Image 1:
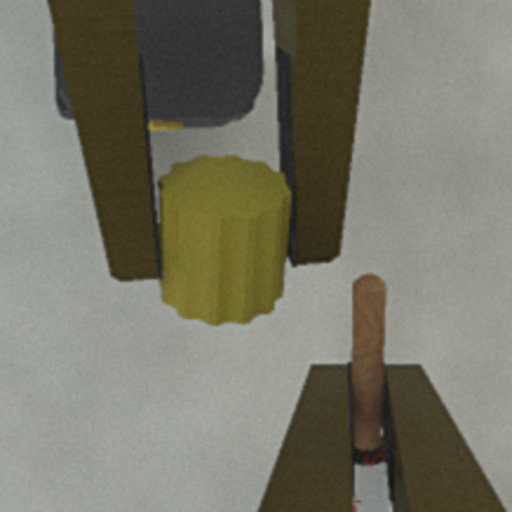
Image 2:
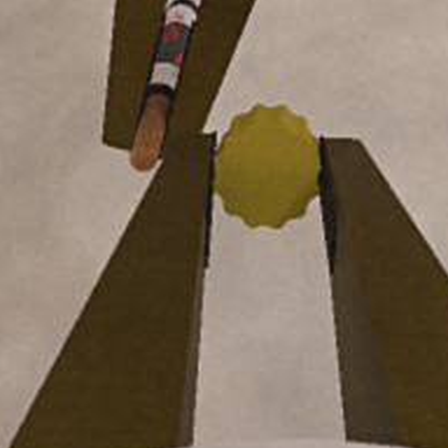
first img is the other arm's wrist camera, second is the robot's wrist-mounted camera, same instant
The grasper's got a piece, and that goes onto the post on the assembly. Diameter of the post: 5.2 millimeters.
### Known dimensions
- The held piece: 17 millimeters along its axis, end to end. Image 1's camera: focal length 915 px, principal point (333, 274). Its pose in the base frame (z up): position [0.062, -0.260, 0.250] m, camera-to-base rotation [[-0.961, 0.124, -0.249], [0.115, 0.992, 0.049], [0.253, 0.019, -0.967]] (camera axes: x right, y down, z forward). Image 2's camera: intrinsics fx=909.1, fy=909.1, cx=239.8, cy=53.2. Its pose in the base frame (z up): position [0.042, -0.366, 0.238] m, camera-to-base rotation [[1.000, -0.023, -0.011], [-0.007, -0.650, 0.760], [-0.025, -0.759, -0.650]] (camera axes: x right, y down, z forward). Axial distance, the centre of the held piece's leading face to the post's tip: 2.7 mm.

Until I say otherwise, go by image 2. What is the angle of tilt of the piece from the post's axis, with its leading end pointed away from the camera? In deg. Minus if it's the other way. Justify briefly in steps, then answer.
If it were straight, the piece would be seen about 22° from end-on
It's seen about 14° from end-on
Its tail end leans 22 - 14 = 8° towards the camera, so its leading end points away from the camera
Answer: 8
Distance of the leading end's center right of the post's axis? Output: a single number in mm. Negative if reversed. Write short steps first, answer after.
Leading end at (269, 151), post at (142, 161)
Gap along the axis ≈ 2.7 mm
Pushed straight on, it lands at (269, 146)
Its miss has a component of 124.2 px right
Scale that way ≈ 5.48 px/mm
Offset = 124.2 / 5.48 = 22.7 mm
Answer: 22.7
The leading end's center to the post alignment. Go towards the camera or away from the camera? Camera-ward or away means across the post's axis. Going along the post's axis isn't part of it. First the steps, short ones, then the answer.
Image 2: leading end at (269, 151), post at (142, 161)
Image 1: leading end at (221, 288), post at (369, 278)
Let g be the gap along the axis, d the offset away from image 2's camera, and s the offset to the right in image 2
s ≈ 22.7 mm
In image 2 it looks -7.3 mm out along the axis: 0.4 g + 0.9 d - 0.15 s = -7.3
In image 1 it looks -1.9 mm out along the axis: 0.89 g + 0.44 d - 0.08 s = -1.9
Solving: g = 2.6 mm, d = -5.5 mm
Answer: away
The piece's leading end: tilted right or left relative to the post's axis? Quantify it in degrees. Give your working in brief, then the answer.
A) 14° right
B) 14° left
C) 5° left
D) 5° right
Leading end at (269, 151)
10 mm back along its center line: (267, 165)
If it were straight, that would be at (271, 174)
The difference has a component of 4.6 px left
At about 5.93 px/mm, that's 4.6 / 5.93 = 0.8 mm
Its tail end leans asin(0.8 / 10) = 5° that way, so its leading end points right
Answer: D
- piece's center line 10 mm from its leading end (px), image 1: (223, 229)
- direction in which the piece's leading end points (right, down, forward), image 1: [-0.10, 0.82, 0.56]
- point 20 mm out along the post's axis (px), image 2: (129, 209)
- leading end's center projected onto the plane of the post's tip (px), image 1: (222, 305)
